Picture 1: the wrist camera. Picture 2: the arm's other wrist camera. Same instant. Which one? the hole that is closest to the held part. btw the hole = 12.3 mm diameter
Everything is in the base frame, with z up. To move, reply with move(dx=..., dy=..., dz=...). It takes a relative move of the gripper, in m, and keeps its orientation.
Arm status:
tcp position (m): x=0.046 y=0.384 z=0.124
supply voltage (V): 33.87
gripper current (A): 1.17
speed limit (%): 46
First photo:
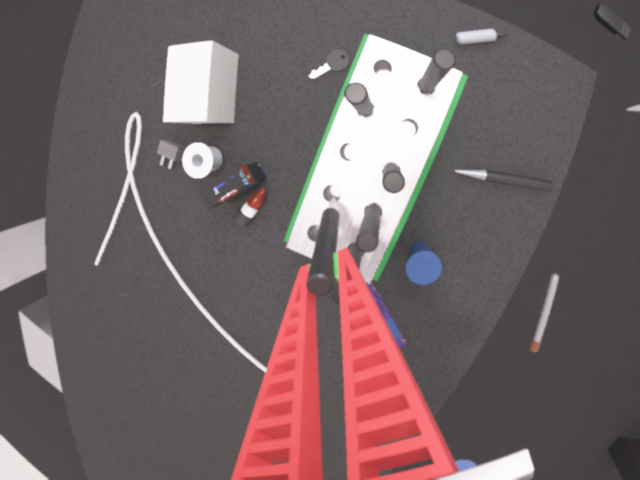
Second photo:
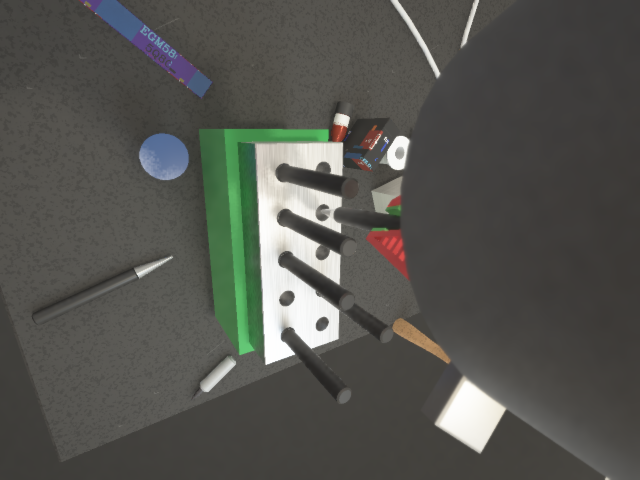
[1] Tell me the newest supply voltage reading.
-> 33.87 V

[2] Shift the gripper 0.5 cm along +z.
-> move(dx=0.000, dy=0.000, dz=0.005)
